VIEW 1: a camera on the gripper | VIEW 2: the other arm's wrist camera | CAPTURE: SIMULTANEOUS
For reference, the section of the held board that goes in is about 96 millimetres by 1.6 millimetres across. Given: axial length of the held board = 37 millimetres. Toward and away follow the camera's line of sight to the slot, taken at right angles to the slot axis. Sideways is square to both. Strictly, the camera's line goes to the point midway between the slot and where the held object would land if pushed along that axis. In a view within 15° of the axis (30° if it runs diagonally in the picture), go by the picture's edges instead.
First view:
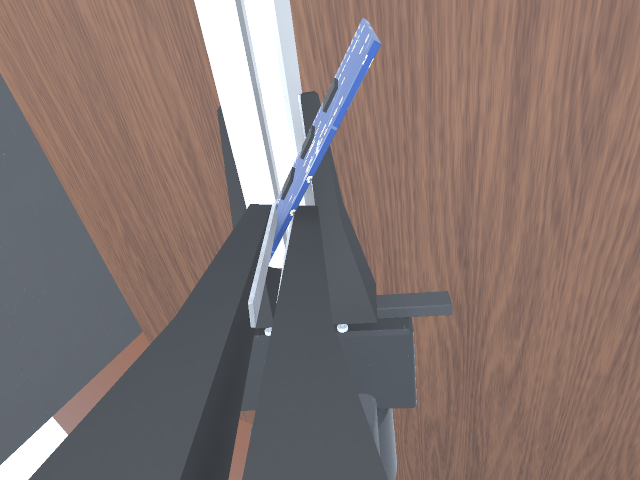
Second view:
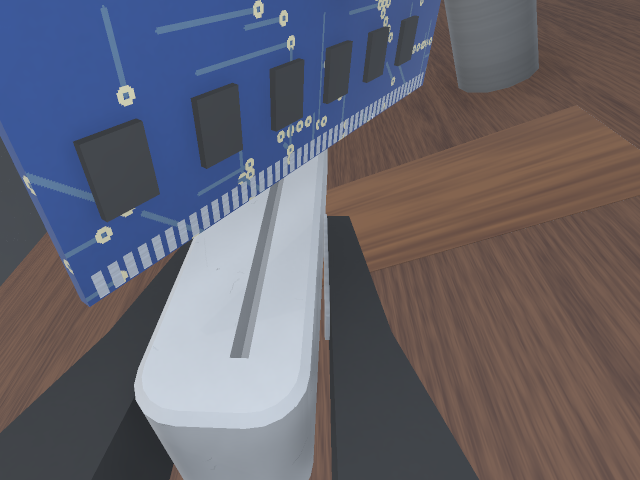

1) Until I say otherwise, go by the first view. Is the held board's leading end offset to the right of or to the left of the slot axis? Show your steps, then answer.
Leading end at (293, 169), slot at (266, 138)
Gap along the axis ≈ 8.6 mm
Pushed straight in, it lands at (296, 158)
Its miss has a component of 35.8 px to the right
Scale that way ≈ 3.0 px/mm
Offset = 35.8 / 3.0 = 11.9 mm
So: Right
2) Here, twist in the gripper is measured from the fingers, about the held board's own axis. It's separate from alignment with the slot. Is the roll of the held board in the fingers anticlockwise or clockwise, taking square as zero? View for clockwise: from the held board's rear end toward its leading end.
Clockwise
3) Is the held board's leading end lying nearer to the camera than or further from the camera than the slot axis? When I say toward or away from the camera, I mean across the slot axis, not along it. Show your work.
The first view: leading end at (293, 169), slot at (266, 138)
The second view: leading end at (320, 150), slot at (280, 167)
Let g be the gap along the axis, d the offset away from the first view's camera, and s the offset to the right in the first view
s ≈ 11.9 mm
In the first view it looks 4.7 mm out along the axis: 0.42 g + 0.9 d - 0.09 s = 4.7
In the second view it looks 2.7 mm out along the axis: 0.86 g - 0.39 d - 0.31 s = 2.7
Solving: g = 8.5 mm, d = 2.4 mm
So: Further
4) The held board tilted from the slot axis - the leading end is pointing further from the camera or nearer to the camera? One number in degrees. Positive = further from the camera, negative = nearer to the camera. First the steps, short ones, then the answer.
If it were straight, the held board would be seen about 27° from end-on
It's seen about 25° from end-on
Its rear end leans 27 - 25 = 2° nearer to the camera, so its leading end points further from the camera
So: 2
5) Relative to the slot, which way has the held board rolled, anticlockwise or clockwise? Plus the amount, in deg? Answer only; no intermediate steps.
Clockwise, 32 degrees
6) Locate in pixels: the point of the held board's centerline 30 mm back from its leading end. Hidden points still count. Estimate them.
(284, 218)
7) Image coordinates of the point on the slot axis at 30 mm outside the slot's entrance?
(245, 179)
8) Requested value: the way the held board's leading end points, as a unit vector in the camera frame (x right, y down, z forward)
[0.03, -0.57, 0.82]
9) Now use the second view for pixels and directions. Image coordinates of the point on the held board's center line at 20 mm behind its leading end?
(326, 37)
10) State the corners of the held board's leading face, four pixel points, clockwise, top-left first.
(101, 289), (413, 86), (418, 88), (109, 295)
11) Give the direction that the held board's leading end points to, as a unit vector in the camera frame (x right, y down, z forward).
[-0.05, 0.76, 0.65]
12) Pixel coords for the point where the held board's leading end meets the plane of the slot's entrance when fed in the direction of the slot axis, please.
(320, 188)
